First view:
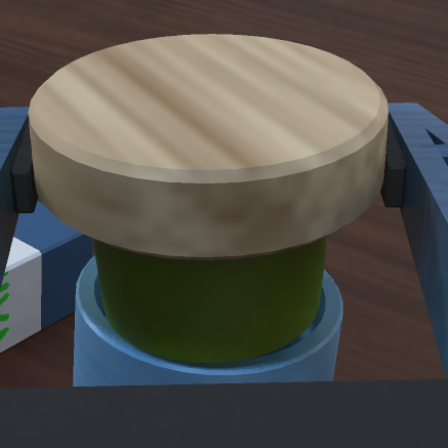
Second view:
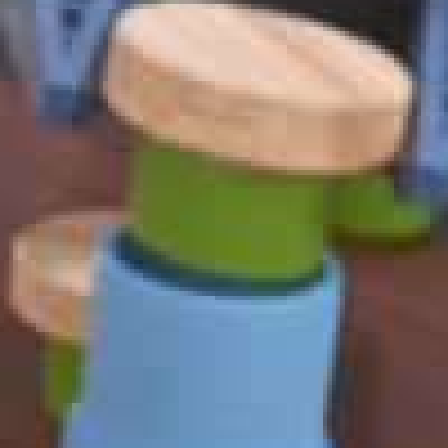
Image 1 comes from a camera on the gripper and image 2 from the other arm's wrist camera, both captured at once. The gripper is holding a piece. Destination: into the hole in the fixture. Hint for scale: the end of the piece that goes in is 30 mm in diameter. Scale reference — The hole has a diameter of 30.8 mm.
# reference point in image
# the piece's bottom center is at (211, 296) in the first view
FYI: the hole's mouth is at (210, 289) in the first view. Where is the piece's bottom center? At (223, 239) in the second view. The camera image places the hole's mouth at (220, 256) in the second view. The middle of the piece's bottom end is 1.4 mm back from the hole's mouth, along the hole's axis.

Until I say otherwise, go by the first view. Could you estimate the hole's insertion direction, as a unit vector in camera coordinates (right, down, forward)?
[-0.09, 0.90, 0.42]
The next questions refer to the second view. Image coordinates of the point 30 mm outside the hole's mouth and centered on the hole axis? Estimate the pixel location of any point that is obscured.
(245, 52)
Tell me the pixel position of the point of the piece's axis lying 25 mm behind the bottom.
(259, 73)
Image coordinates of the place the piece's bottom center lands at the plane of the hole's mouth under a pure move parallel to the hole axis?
(222, 248)
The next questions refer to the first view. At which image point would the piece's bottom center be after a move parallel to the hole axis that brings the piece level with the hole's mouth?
(211, 305)
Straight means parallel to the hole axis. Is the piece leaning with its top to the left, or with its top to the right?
Top to the left
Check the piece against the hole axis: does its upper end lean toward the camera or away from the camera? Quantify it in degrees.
toward, 1°
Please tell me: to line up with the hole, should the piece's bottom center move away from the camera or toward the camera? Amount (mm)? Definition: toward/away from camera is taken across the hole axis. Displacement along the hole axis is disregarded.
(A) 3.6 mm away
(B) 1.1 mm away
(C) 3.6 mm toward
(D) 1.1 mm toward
A
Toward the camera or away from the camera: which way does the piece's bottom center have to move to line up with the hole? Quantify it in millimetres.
away, 3.6 mm
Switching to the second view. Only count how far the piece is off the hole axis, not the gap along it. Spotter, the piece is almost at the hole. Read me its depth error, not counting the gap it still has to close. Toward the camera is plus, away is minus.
-3.6 mm
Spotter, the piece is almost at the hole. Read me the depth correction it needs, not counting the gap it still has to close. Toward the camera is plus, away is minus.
+3.6 mm
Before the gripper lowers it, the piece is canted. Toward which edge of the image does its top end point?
Right
